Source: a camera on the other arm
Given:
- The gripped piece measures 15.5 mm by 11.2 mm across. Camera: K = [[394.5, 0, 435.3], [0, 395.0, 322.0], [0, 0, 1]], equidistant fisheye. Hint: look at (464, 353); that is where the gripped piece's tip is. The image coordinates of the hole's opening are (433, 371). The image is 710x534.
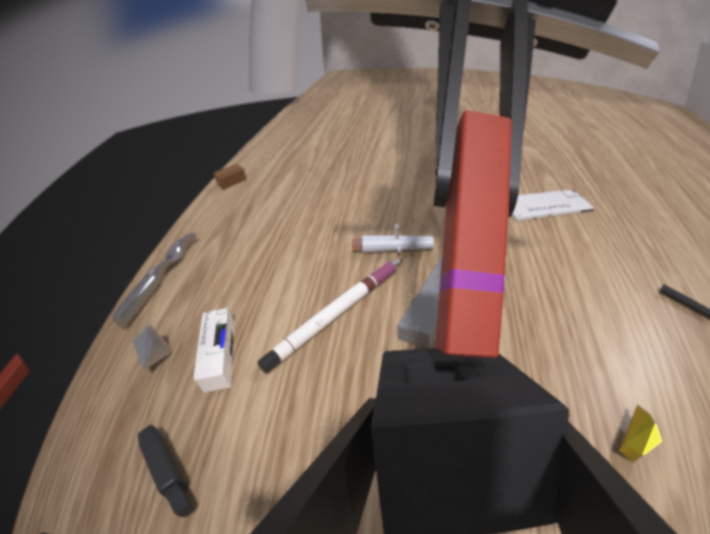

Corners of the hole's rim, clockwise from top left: (403, 364), (455, 360), (468, 379), (405, 383)
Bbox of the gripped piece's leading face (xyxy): [435, 348, 497, 357]
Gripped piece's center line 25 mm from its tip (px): (473, 240)
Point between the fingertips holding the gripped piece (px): (473, 208)
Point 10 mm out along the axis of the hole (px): (431, 326)
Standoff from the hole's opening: 3.8 mm
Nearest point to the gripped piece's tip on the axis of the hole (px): (432, 354)
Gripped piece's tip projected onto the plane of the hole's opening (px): (464, 370)
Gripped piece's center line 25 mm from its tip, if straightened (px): (460, 237)

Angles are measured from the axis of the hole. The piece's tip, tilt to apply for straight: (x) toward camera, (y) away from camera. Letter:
y

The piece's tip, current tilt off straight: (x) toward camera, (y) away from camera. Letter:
x

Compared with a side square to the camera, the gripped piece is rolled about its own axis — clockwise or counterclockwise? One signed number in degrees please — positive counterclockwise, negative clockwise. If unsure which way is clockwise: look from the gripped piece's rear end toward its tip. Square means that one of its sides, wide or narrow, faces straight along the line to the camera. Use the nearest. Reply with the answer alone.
13.3

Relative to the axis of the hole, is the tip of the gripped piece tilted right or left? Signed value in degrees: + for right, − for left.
-6.9

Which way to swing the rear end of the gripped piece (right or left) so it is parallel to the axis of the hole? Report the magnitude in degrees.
6.9° left

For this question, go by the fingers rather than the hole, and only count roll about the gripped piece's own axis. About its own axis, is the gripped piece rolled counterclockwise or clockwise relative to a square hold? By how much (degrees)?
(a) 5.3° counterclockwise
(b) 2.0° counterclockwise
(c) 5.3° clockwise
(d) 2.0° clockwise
a

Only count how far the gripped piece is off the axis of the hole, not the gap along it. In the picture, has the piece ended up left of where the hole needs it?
No

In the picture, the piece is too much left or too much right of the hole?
Too much right
